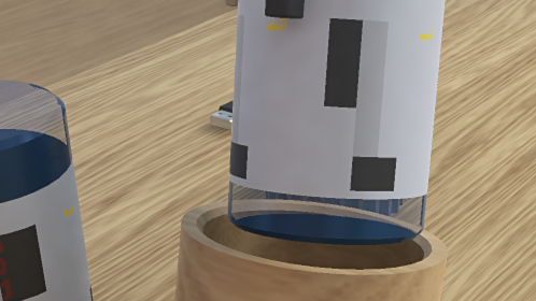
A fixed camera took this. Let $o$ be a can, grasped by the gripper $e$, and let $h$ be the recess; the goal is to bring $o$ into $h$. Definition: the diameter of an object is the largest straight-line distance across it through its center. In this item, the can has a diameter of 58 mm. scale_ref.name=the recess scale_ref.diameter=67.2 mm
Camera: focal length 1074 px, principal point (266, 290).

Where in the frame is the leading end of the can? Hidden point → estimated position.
(324, 228)
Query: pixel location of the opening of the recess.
(314, 232)
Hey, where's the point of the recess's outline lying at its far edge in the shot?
(317, 207)
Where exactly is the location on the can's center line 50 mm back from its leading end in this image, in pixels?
(336, 55)
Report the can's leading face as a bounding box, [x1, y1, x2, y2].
[234, 213, 415, 245]
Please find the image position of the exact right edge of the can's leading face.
(415, 234)
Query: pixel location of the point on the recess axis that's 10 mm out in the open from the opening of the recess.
(318, 200)
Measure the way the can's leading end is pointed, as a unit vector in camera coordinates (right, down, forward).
[-0.06, 0.97, 0.22]
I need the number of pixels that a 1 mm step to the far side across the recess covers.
0.9
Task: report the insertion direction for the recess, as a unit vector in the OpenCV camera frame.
[-0.10, 0.94, 0.31]
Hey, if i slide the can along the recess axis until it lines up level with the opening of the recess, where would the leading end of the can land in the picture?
(323, 238)
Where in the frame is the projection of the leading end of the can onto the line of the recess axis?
(315, 223)
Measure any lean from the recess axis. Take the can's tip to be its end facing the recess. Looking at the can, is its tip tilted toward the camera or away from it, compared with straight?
toward
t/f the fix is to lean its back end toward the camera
true
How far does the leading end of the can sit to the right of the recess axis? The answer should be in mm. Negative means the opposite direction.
+2.9
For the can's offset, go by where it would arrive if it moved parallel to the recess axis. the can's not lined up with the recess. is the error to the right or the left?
to the right
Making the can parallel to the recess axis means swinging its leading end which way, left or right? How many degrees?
left, 3°
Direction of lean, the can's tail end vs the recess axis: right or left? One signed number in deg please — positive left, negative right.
+3
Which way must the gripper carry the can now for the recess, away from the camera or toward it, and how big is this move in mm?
Away from the camera, 4.8 mm.
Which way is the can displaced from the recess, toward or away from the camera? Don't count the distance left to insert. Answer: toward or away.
toward
